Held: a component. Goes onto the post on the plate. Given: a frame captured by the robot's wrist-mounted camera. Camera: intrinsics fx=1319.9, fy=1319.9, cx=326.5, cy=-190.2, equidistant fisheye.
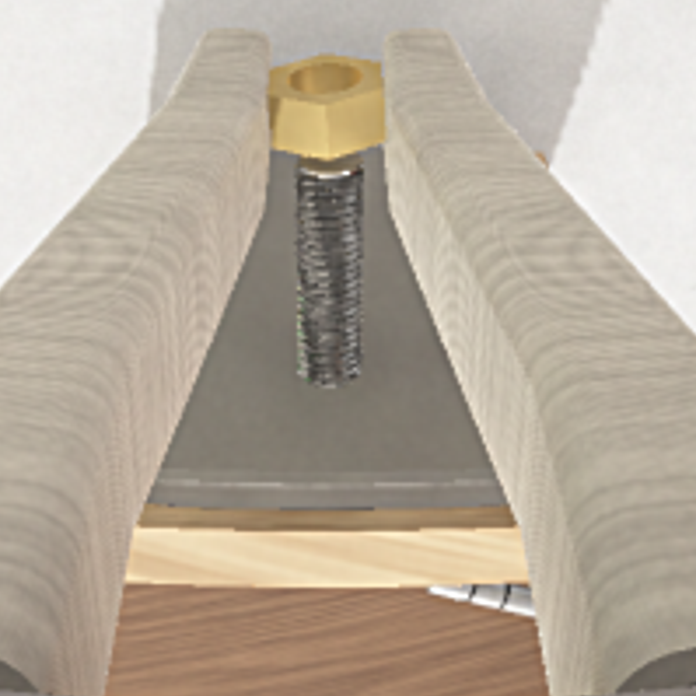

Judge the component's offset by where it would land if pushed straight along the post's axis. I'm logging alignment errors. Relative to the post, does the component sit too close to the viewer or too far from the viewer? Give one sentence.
It sits too far from the viewer.

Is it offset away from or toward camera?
Away

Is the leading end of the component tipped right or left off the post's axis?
right

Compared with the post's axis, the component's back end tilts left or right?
left
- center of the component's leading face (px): (329, 132)
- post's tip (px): (330, 158)
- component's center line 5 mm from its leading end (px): (326, 92)
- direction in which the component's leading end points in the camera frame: [0.07, 0.98, 0.20]
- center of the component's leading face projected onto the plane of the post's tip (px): (329, 152)
